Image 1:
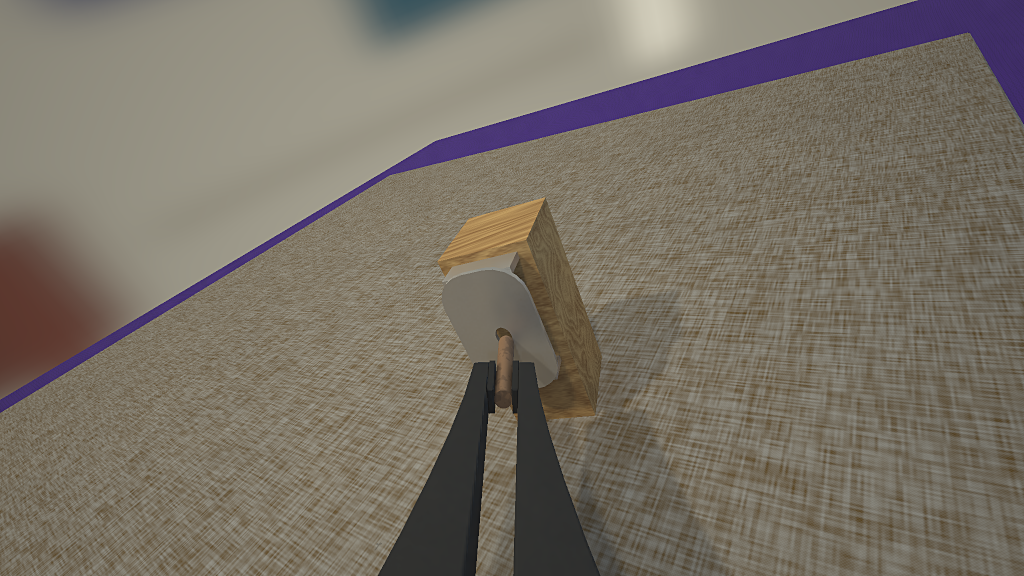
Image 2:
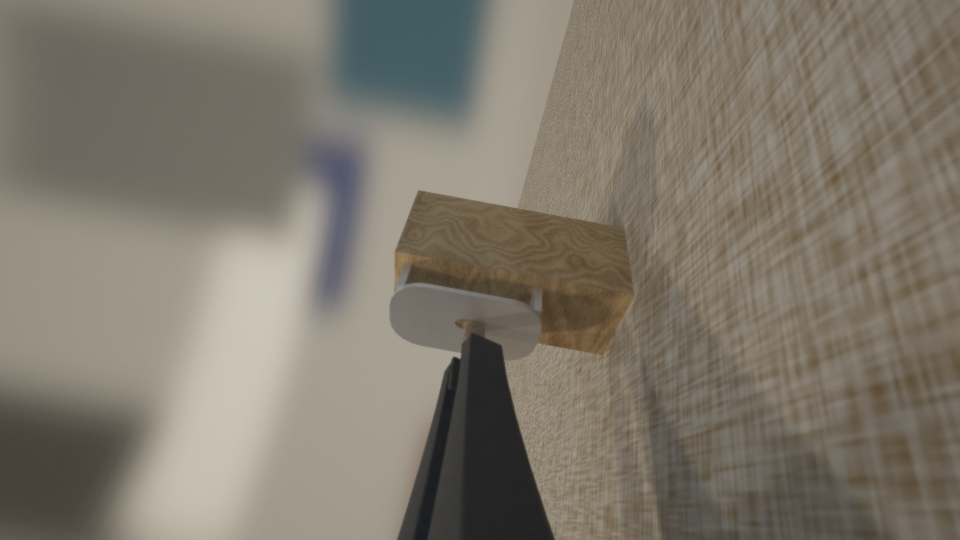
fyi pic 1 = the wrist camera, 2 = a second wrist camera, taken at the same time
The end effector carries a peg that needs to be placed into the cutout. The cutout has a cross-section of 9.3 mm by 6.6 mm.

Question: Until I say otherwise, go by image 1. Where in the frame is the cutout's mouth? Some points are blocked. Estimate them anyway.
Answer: [504, 337]
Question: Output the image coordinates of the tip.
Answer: [506, 344]
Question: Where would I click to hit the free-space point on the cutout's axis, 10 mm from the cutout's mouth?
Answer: [497, 353]
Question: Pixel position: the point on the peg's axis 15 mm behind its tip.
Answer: [504, 370]
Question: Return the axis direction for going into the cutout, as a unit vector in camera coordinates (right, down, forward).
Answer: [0.23, -0.54, 0.81]
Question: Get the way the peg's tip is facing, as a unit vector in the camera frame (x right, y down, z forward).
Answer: [0.03, -0.55, 0.84]
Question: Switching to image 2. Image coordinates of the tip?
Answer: [474, 327]
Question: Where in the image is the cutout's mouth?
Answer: [466, 324]
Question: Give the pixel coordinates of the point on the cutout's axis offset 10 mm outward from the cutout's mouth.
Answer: [462, 345]
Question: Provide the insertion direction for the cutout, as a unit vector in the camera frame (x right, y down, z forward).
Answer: [0.12, -0.68, 0.72]
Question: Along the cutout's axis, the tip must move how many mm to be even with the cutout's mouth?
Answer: 0.8 mm
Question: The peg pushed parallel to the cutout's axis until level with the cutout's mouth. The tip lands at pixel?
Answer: [474, 325]
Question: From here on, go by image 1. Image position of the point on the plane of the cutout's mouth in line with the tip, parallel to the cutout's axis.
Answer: [506, 343]
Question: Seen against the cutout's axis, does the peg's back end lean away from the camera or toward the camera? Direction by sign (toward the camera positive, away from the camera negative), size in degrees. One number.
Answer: 4
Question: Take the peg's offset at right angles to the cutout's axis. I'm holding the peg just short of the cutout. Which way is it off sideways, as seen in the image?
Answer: Right.
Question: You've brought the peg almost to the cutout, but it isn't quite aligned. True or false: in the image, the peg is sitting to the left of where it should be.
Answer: False
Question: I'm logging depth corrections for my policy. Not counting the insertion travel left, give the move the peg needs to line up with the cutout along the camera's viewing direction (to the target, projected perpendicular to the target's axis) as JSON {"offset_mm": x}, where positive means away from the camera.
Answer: {"offset_mm": -2.4}
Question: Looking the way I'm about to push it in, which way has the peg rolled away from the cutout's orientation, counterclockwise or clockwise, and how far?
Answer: Clockwise, 20°.
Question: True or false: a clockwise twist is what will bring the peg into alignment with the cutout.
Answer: False
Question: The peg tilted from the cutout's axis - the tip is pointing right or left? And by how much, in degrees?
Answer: 11° left
